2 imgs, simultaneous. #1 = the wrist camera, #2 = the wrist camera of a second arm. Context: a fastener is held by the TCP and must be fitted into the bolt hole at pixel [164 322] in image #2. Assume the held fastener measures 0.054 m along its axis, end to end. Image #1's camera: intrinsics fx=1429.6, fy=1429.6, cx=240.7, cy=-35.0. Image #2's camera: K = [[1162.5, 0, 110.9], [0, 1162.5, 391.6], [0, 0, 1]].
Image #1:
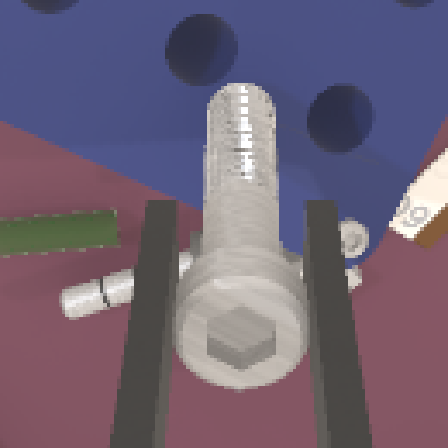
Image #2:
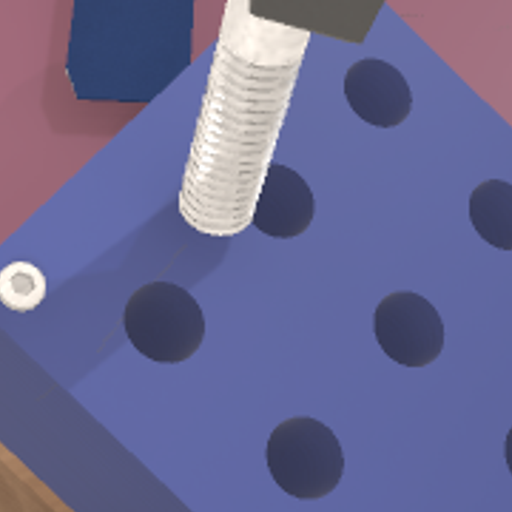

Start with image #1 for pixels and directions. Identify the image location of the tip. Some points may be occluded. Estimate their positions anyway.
[241, 111]
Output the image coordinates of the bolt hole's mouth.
[340, 118]
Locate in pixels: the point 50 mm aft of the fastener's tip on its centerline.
[241, 318]
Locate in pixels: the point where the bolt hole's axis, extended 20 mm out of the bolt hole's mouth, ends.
[393, 156]
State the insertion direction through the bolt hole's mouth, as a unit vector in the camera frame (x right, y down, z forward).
[-0.31, -0.16, 0.94]
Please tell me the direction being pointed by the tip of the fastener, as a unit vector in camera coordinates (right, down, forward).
[0.00, -0.38, 0.92]
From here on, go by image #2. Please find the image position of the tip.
[215, 209]
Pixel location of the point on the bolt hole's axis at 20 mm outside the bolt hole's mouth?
[224, 268]
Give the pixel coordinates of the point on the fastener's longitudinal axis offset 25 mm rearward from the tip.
[257, 56]
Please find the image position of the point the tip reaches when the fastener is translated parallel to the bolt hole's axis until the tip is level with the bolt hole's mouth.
[209, 215]
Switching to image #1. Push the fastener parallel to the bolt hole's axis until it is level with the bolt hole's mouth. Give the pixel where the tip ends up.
[237, 107]
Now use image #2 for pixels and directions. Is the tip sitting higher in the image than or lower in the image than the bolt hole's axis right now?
Higher
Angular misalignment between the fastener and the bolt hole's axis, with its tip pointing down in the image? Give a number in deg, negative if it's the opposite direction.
20
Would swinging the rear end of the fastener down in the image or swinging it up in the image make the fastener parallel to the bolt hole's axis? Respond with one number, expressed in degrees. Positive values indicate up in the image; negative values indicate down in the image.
-20
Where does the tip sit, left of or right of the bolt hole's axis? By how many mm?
Right, 6.5 mm
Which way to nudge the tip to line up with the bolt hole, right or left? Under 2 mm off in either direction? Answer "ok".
Left
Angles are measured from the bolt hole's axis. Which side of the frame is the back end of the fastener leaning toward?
Left
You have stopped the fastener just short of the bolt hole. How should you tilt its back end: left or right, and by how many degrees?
Right, 9°
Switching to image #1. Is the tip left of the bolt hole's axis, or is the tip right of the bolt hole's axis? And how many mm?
Left, 16.5 mm
